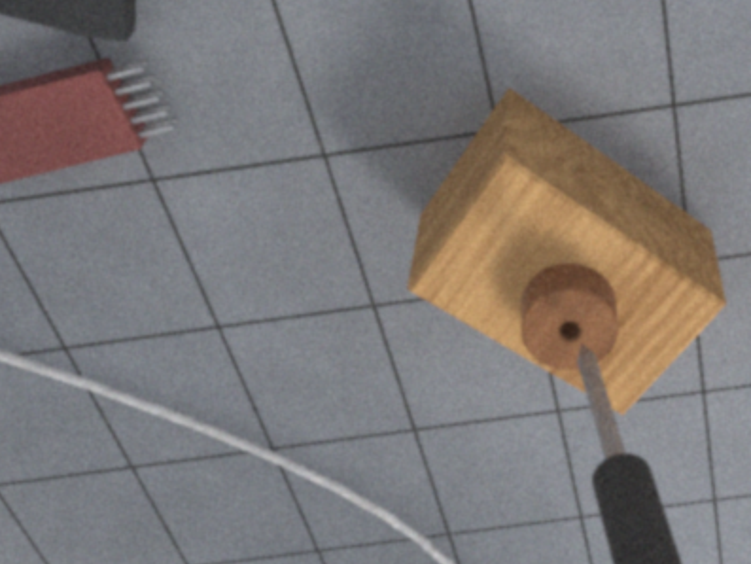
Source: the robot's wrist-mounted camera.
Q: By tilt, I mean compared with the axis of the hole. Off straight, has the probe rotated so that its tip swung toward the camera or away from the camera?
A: Away from the camera

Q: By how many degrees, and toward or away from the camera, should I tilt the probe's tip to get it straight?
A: 3 degrees, toward the camera.

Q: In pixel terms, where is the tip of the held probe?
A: (582, 344)

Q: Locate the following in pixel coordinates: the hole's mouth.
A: (569, 331)

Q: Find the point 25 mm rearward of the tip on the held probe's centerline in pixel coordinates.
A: (608, 432)

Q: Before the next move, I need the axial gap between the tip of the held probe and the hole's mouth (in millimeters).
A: 4.0 mm

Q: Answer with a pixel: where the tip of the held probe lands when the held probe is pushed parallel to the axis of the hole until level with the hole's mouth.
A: (581, 331)

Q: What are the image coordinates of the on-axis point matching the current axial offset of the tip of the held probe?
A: (569, 344)
